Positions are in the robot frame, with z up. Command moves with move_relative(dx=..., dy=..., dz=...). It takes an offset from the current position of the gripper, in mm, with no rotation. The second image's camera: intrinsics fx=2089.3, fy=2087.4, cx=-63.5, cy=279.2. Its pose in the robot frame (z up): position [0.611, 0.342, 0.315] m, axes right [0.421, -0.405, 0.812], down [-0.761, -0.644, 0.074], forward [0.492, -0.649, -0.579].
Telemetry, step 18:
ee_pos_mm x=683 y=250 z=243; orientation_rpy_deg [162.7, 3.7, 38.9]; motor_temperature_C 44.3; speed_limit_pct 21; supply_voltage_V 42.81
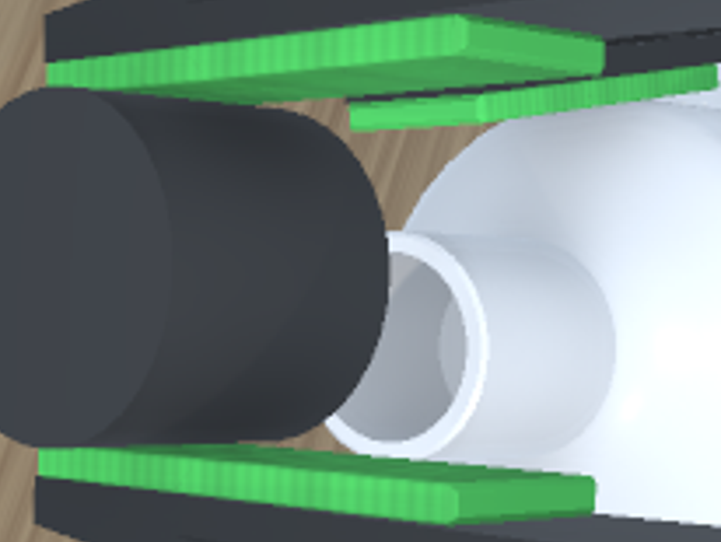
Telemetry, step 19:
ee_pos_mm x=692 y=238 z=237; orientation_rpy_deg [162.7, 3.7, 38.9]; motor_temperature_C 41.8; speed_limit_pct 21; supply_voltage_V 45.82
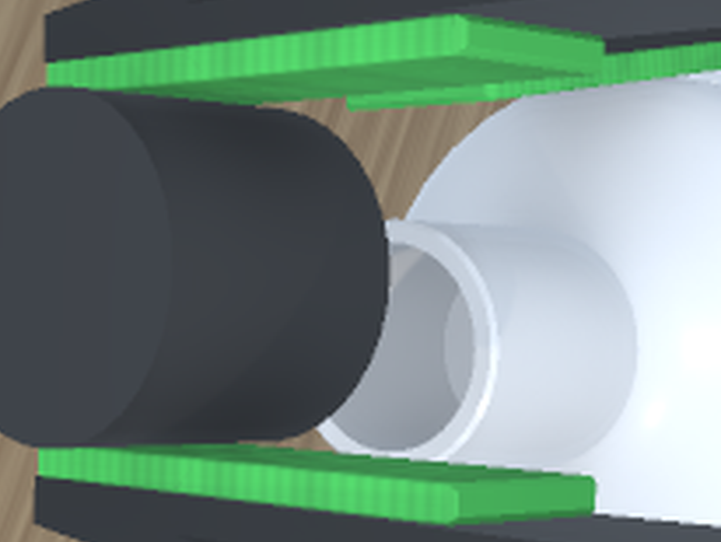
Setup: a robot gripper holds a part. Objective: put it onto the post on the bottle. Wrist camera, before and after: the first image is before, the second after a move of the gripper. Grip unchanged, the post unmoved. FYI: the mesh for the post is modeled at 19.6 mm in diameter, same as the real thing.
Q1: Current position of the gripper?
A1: x=692 y=238 z=237
